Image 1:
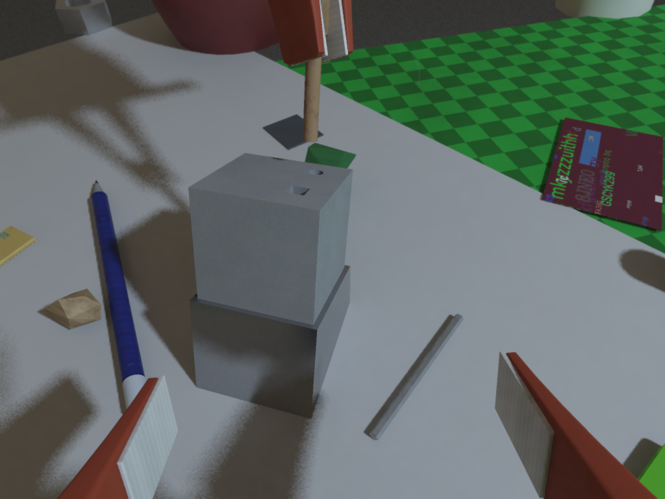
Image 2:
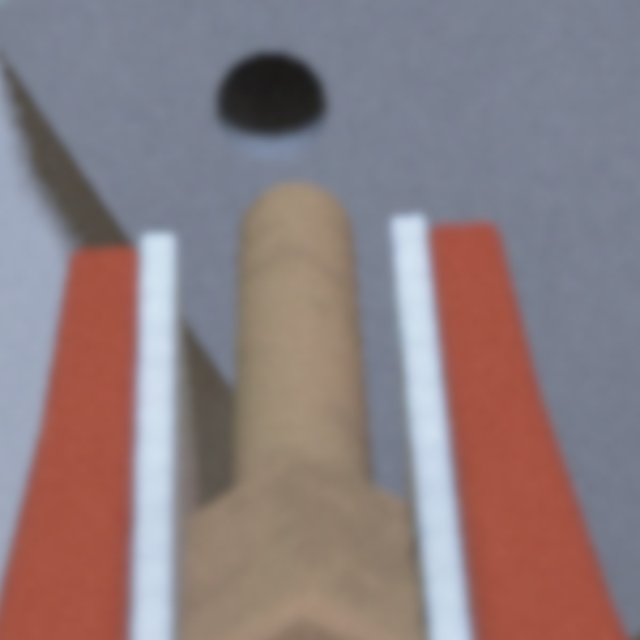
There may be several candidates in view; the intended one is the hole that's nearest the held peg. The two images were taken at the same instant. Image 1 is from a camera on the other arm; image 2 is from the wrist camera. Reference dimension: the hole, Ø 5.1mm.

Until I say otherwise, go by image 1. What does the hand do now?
Shift the held peg 2.4 mm to the right and 1.4 mm nearer to the camera. Then guide it straight in.
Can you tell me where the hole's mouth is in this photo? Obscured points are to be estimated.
[315, 172]
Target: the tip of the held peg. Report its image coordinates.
[310, 140]
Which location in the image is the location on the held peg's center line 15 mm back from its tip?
[312, 92]
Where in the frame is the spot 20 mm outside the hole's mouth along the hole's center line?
[319, 111]
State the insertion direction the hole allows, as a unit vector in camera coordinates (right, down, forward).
[-0.07, 0.88, 0.47]
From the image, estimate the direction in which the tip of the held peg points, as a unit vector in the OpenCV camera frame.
[-0.07, 0.88, 0.47]
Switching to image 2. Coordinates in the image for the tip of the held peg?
[295, 239]
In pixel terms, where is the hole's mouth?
[271, 105]
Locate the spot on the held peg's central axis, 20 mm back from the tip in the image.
[301, 429]
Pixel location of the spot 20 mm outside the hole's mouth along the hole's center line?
[271, 258]
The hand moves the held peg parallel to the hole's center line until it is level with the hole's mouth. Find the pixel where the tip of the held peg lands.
[293, 162]
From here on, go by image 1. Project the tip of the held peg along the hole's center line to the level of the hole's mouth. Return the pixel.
[308, 170]
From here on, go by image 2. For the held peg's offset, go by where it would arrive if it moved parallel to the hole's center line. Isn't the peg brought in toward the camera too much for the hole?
No
